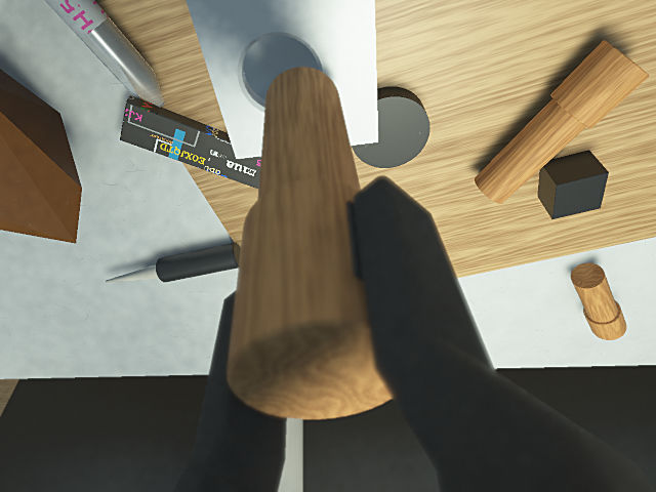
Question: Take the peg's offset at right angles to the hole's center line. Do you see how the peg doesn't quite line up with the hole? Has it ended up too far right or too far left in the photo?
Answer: It's ended up too far right.

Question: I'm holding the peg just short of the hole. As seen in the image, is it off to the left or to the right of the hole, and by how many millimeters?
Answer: To the right, 7.2 mm

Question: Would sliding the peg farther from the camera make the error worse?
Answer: Yes

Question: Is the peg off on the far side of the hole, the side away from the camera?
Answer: Yes

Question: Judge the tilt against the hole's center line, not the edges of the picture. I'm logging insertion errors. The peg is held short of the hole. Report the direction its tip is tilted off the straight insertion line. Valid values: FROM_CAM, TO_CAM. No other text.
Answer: FROM_CAM

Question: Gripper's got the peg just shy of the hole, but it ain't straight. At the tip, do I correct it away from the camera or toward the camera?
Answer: Toward

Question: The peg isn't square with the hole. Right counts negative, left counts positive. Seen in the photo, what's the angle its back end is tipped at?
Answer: -2°

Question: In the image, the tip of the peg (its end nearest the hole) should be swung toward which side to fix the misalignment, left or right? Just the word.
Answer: right

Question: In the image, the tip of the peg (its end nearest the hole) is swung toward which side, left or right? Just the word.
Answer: left
